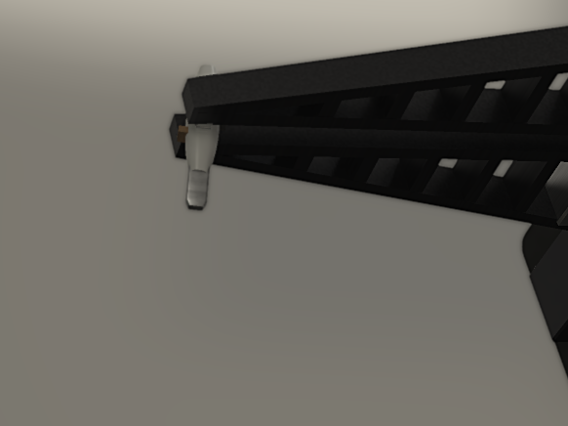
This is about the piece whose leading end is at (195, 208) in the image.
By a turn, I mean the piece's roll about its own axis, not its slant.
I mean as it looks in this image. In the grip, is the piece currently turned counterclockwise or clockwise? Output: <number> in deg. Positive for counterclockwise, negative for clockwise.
8
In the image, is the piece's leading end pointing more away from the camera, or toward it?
toward
